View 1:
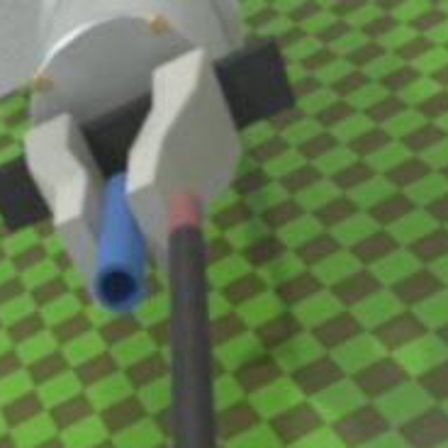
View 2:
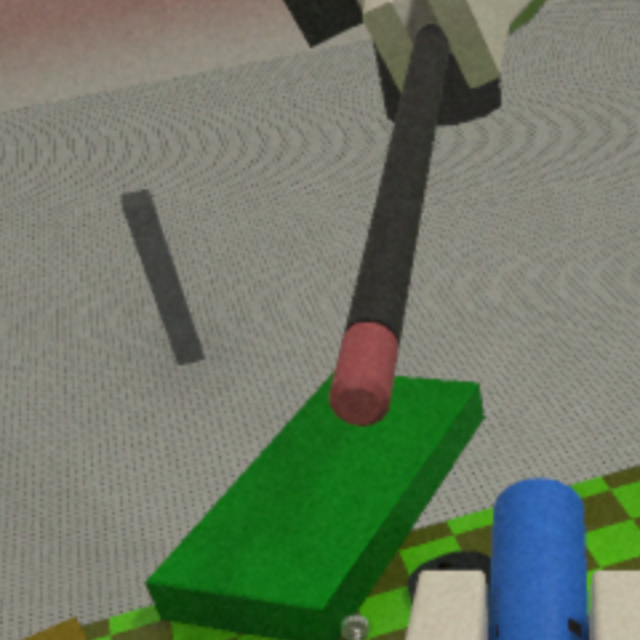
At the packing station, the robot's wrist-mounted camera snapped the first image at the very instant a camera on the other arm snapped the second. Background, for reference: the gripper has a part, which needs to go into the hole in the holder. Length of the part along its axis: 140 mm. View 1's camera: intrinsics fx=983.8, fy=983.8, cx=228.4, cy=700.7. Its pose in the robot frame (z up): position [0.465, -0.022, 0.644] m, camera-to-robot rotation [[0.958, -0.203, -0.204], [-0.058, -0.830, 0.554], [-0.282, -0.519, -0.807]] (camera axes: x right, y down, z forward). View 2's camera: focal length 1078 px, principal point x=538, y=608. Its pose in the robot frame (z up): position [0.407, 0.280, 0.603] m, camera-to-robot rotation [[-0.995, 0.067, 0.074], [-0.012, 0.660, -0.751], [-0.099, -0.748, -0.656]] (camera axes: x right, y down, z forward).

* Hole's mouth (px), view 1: x=118, y=288
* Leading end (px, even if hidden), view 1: x=185, y=207
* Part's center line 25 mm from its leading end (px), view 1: x=187, y=273
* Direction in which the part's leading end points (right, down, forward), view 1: [-0.05, -0.79, 0.61]
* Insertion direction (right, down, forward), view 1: [-0.03, -0.77, 0.64]
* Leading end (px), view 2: x=358, y=406
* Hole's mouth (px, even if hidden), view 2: x=538, y=512
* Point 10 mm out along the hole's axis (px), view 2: x=538, y=459
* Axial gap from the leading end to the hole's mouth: 5.3 mm
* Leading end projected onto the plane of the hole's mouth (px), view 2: x=353, y=434
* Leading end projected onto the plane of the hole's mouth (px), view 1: x=185, y=195

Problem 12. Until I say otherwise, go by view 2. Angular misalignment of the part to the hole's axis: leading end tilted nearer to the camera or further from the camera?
Nearer

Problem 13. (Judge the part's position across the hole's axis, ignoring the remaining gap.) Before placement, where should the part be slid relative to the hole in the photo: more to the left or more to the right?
It should be slid more to the right.

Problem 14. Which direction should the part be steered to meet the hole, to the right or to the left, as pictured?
It should be steered to the right.

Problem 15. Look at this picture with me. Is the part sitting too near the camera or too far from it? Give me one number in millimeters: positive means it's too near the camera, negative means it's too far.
+9.4 mm

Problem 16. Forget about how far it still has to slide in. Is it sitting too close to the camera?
Yes

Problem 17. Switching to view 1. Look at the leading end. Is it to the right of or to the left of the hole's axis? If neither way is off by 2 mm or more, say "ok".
Right

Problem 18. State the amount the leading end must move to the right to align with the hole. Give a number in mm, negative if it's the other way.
-12.7
